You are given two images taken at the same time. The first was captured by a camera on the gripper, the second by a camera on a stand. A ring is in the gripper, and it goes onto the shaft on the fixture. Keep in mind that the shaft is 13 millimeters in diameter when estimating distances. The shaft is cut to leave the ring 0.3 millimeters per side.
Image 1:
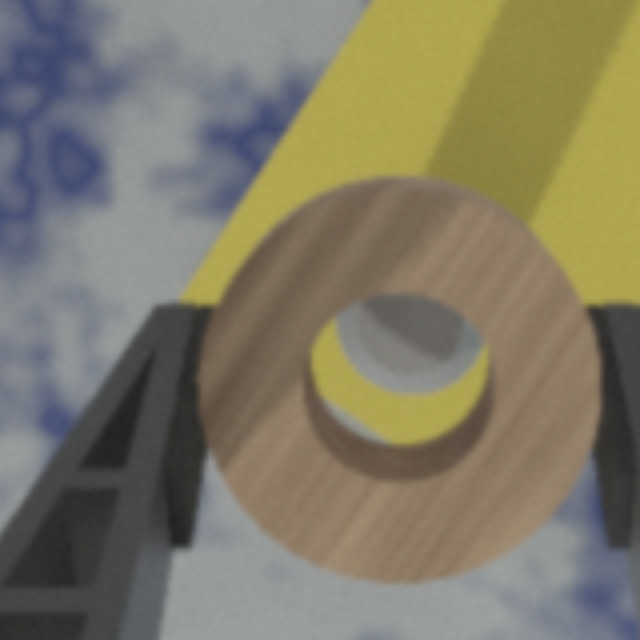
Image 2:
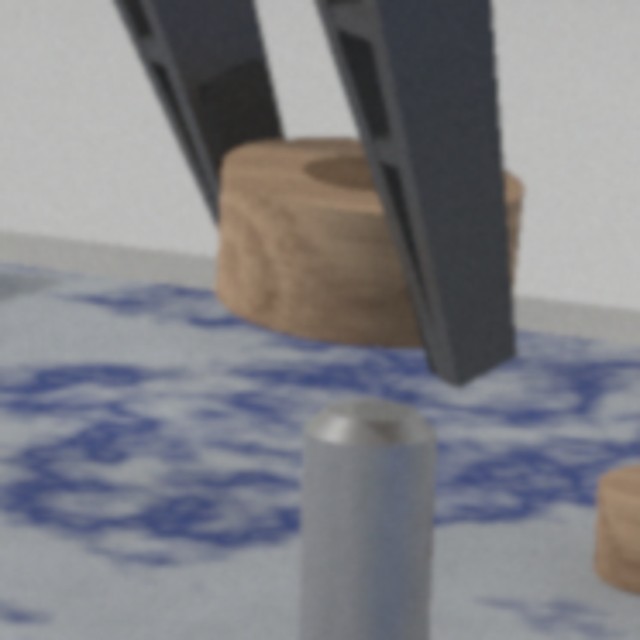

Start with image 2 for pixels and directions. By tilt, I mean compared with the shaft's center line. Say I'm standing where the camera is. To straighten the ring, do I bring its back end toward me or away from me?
Away
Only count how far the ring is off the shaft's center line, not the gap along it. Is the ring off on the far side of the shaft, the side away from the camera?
No
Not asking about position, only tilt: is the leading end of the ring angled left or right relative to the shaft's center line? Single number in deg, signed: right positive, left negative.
-3
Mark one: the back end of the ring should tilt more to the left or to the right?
left
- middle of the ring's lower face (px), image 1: (399, 358)
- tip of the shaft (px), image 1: (409, 322)
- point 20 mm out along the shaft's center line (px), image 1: (386, 360)
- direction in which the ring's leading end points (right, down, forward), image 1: [0.00, -0.12, 0.99]
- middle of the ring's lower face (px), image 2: (364, 304)
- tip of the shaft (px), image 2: (371, 409)
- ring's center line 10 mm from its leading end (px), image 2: (372, 203)
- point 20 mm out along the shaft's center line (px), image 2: (377, 206)
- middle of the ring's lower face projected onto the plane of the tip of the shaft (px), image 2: (360, 411)
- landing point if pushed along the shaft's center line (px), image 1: (411, 338)
